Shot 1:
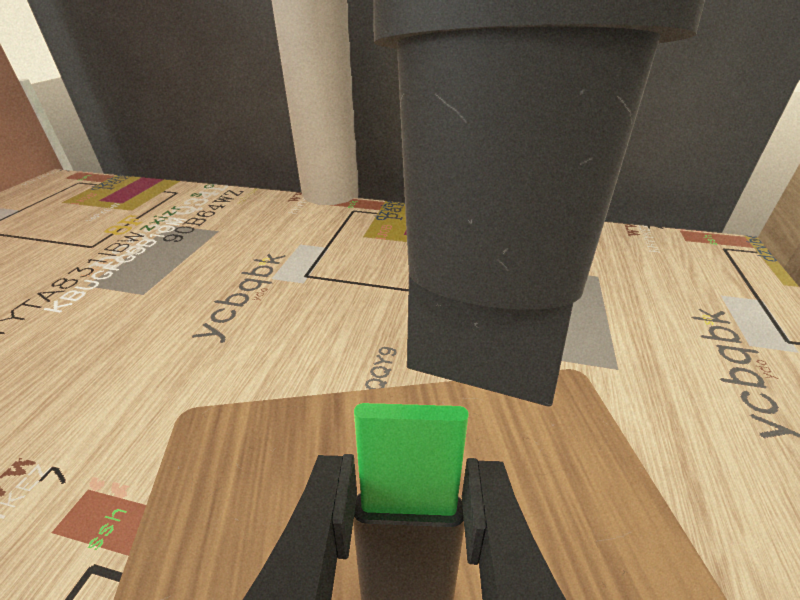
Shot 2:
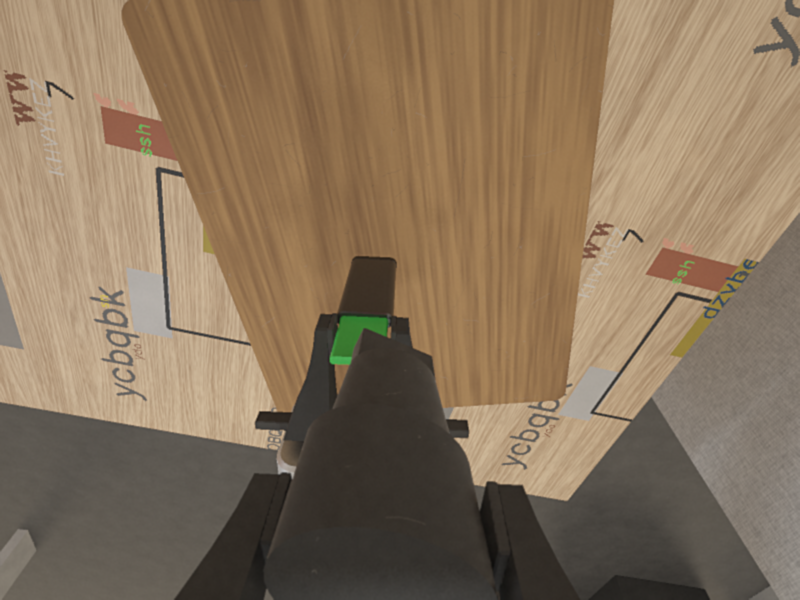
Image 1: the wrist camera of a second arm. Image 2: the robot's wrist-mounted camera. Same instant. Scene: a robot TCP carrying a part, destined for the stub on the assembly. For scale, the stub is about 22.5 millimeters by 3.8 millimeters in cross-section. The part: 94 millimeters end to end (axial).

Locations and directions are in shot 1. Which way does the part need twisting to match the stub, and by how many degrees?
Counterclockwise, 22°
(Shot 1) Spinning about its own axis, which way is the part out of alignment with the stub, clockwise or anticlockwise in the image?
It's out clockwise.
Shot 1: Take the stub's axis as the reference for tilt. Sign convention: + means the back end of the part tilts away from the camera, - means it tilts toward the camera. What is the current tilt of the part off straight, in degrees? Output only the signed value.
+7
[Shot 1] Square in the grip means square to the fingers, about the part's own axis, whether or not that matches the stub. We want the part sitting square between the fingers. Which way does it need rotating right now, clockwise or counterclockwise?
It needs rotating counterclockwise, by 22°.
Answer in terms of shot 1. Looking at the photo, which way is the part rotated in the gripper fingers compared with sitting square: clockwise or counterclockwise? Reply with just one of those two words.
clockwise
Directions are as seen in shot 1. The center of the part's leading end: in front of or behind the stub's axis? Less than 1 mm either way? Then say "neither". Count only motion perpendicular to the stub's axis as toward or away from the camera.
behind
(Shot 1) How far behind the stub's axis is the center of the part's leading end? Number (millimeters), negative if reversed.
9.2
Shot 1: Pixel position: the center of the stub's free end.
[411, 411]
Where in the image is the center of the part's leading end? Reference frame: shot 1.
[480, 373]
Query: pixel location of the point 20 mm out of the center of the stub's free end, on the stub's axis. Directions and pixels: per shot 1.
[412, 329]
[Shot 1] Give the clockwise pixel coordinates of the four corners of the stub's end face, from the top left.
[355, 402], [467, 406], [468, 421], [353, 417]
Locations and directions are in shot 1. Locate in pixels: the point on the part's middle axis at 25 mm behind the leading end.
[493, 258]
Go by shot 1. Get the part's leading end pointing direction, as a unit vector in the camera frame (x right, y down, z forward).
[-0.01, 0.90, 0.43]
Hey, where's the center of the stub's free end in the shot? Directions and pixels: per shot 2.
[357, 361]
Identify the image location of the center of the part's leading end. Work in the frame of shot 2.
[393, 352]
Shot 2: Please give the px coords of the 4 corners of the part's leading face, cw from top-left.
[363, 326], [433, 355], [421, 377], [353, 349]
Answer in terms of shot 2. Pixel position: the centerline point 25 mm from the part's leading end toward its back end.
[391, 388]
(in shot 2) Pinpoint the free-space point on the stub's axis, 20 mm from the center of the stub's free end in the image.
[352, 394]
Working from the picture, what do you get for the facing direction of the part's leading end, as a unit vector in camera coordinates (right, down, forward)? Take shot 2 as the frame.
[0.00, -0.36, 0.93]
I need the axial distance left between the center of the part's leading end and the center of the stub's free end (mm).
3.7
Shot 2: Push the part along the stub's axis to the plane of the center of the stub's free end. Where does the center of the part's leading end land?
[393, 347]
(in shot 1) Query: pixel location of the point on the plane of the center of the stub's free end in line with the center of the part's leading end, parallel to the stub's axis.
[479, 386]
